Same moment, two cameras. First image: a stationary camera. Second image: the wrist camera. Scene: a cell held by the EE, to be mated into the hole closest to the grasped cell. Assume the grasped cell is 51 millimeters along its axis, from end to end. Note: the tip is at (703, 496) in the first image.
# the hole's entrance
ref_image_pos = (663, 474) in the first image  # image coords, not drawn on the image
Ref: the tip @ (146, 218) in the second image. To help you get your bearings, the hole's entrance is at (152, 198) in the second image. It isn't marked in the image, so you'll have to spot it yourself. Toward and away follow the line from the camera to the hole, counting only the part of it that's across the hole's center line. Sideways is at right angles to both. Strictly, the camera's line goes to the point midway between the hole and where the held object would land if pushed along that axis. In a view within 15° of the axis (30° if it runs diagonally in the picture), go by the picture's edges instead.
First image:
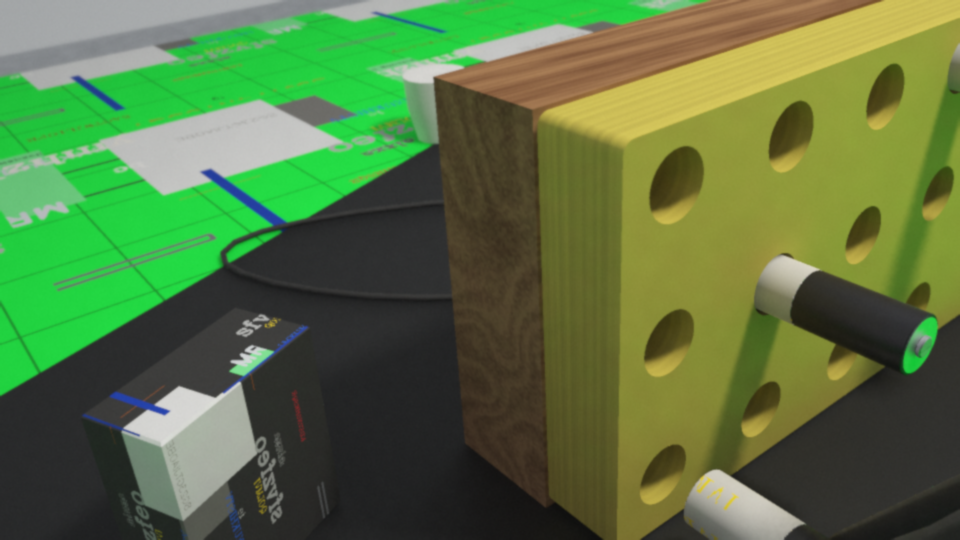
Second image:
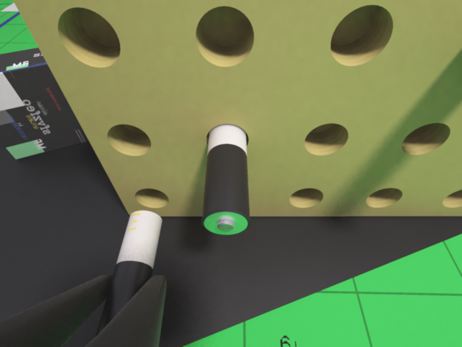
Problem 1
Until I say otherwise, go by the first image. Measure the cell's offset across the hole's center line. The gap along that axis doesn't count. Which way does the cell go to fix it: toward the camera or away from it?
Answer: Away from the camera, 0.9 mm.

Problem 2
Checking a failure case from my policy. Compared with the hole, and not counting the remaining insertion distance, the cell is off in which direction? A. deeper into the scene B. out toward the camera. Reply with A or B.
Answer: B

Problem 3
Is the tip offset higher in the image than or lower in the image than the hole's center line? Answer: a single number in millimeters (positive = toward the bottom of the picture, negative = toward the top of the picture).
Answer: -0.9

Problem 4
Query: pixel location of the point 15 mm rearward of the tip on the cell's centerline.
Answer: (758, 532)

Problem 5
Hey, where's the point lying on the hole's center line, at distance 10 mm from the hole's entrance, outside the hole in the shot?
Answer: (696, 496)

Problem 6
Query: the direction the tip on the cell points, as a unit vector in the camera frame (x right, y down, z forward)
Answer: [-0.61, -0.34, 0.71]

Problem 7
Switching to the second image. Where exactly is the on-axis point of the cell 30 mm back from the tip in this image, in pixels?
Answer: (130, 285)

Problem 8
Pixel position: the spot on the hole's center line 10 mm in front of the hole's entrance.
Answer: (147, 216)

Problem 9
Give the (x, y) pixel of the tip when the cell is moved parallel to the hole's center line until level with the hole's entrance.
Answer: (151, 197)

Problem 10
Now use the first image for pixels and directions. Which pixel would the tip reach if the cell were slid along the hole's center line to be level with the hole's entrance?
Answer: (663, 470)

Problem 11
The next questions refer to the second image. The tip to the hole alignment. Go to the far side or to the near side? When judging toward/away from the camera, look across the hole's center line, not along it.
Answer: far side

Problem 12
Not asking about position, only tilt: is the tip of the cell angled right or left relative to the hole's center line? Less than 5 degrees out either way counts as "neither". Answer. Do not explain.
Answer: neither
